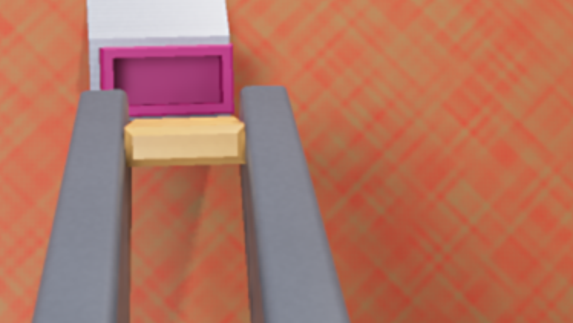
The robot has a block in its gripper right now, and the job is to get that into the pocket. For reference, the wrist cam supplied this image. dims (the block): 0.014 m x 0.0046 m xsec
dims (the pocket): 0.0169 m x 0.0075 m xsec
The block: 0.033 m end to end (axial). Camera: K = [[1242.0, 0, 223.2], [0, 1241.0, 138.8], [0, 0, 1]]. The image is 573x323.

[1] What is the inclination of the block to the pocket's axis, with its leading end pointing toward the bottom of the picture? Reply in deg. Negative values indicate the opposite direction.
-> 1
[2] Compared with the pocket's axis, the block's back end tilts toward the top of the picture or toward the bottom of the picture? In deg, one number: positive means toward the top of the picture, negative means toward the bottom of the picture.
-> 1
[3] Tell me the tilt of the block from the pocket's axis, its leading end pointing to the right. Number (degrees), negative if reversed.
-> 5
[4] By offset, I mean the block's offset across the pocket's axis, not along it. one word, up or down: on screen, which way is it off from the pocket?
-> down
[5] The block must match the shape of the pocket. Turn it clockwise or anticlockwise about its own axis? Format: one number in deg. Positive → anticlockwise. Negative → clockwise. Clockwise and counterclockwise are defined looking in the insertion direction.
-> 0
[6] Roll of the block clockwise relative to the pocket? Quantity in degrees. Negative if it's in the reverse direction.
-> 0
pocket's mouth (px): (168, 80)
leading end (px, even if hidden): (184, 134)
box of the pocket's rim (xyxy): [112, 55, 223, 106]
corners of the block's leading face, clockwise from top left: (141, 126), (227, 123), (227, 142), (142, 144)
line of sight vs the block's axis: 2°
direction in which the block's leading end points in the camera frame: [-0.03, -0.05, 1.00]
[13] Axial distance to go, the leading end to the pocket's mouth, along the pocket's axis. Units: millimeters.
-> Hard to tell from nearly end-on: roughly 4 to 25 mm. A look from the side would settle it.
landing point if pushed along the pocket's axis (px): (175, 127)
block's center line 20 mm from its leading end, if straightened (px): (199, 144)
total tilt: 5°
